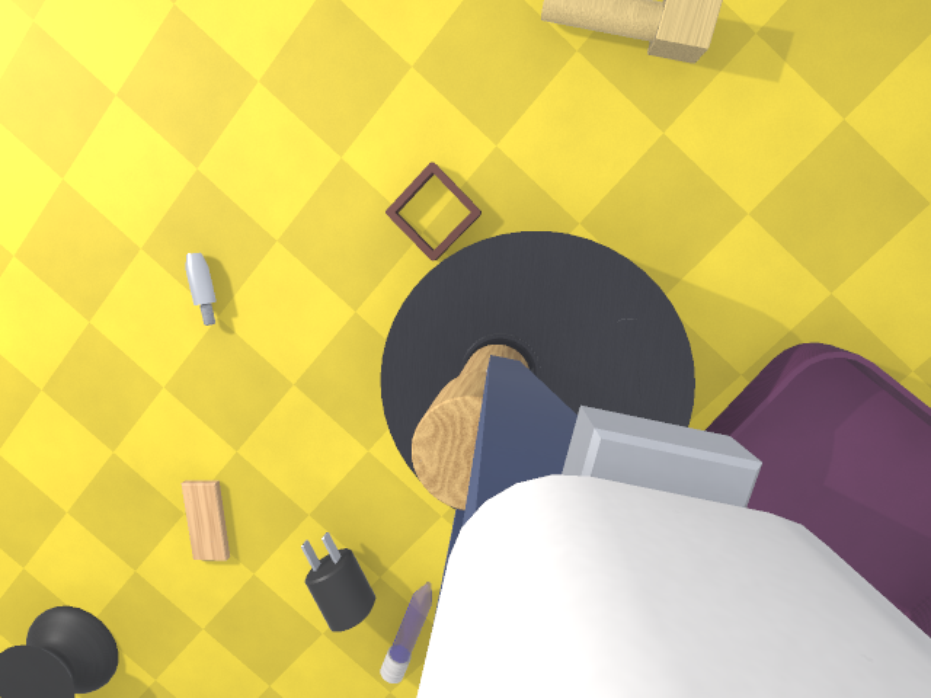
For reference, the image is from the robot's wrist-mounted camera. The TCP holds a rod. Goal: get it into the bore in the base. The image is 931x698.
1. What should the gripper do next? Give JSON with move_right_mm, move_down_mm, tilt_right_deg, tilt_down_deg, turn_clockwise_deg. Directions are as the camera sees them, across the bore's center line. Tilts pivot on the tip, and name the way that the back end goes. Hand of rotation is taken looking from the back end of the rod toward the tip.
{"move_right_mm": 0.9, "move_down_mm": 0.2, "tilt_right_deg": 1, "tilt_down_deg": 0, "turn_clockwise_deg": 0}
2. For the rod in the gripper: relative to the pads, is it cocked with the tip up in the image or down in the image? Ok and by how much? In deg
0.1° down
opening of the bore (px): [500, 373]
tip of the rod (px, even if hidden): [497, 375]
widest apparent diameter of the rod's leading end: 55 px
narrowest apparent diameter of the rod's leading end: 53 px
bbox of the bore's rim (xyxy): [467, 341, 533, 405]
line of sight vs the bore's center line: 14.2°
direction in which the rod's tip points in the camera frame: [0.14, -0.19, 0.97]
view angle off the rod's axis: 14.4°
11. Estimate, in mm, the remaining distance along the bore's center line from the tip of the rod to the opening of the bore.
Can't tell exactly when looking along the axis: roughly 0 to 8 mm. A side view would settle it.
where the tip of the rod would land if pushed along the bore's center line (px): [498, 373]
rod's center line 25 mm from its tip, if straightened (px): [493, 391]
